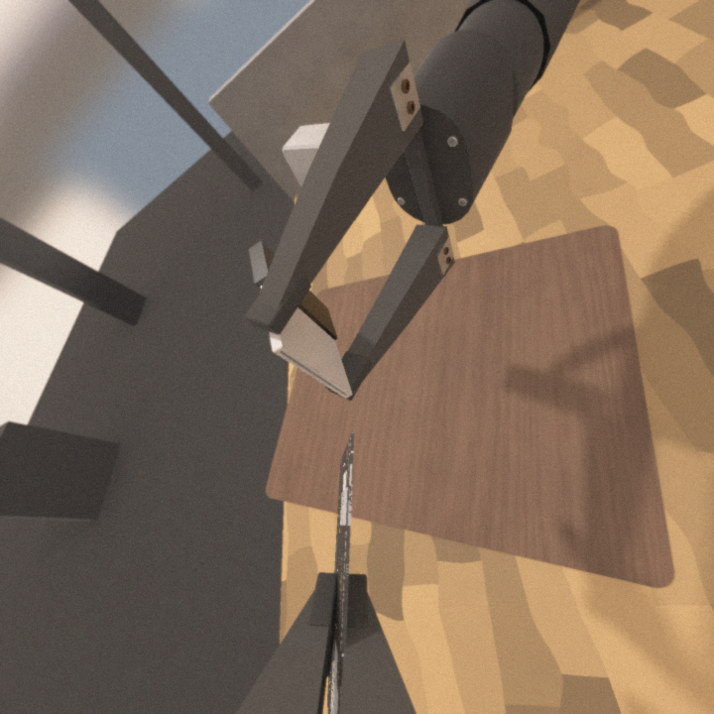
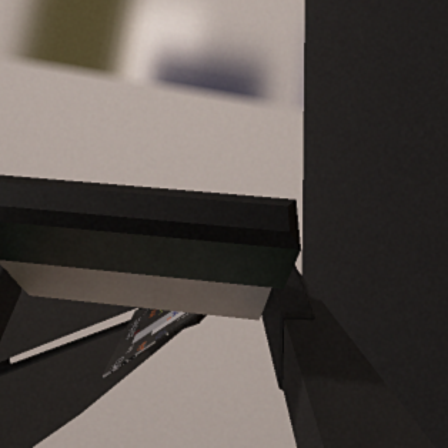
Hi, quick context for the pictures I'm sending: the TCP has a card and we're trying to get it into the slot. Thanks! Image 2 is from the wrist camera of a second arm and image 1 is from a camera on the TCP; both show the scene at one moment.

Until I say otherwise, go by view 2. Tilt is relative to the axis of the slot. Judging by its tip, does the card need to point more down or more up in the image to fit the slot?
up
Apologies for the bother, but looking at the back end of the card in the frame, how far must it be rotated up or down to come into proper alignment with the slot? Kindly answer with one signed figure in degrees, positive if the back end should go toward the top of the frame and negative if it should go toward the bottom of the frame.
-20°
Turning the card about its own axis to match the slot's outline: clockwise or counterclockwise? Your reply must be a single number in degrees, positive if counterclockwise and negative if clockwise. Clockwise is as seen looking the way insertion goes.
+32
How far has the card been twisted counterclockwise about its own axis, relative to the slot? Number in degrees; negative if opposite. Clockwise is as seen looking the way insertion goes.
-32
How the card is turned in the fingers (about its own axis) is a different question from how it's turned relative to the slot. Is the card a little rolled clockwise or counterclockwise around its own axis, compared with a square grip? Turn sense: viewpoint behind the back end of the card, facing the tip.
clockwise
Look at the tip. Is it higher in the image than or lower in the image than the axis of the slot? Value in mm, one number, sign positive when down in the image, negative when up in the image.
-0.3
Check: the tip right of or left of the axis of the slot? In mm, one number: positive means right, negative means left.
+10.5
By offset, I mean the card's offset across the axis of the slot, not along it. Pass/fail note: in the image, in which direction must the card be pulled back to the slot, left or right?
Left
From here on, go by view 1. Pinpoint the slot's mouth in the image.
(319, 377)
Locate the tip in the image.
(346, 448)
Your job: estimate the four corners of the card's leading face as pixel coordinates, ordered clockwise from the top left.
(351, 433), (353, 433), (342, 459), (340, 459)
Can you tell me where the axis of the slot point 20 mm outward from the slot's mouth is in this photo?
(330, 418)
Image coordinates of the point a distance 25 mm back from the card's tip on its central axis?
(342, 516)
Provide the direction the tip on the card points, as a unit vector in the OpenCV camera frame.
[0.04, -0.89, 0.45]
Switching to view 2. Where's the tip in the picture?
(186, 321)
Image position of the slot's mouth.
(142, 297)
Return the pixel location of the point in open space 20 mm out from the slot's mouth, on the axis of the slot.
(148, 315)
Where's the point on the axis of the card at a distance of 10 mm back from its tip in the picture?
(187, 313)
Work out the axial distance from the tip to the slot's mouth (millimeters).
30.3 mm
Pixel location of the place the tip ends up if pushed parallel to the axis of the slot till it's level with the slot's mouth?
(184, 295)
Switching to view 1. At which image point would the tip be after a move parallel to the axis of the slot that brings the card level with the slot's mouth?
(328, 386)
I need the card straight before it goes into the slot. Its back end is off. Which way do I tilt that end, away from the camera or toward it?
Toward the camera.
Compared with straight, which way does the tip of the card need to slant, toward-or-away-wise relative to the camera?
Away from the camera
